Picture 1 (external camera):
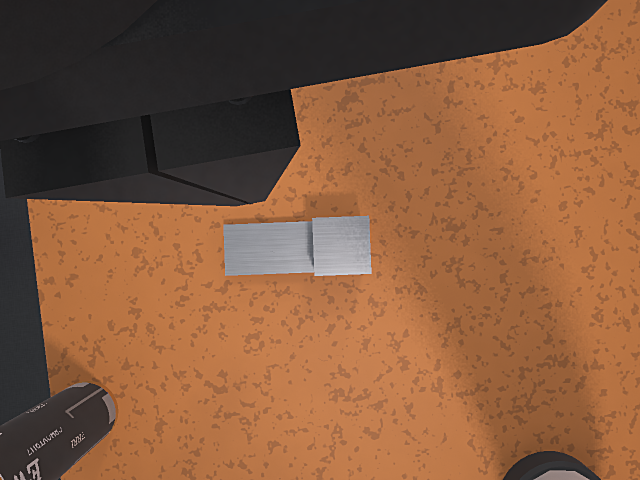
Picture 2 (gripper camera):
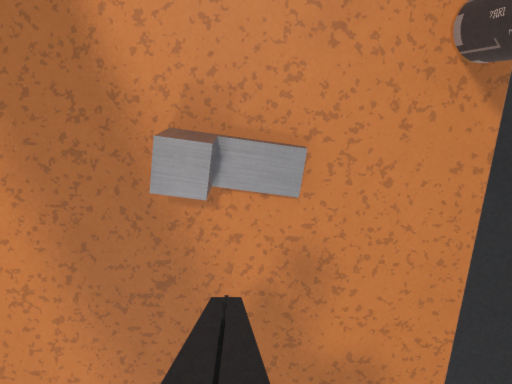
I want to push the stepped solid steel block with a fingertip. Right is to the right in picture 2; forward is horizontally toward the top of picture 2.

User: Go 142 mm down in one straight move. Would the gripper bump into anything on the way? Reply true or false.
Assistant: false
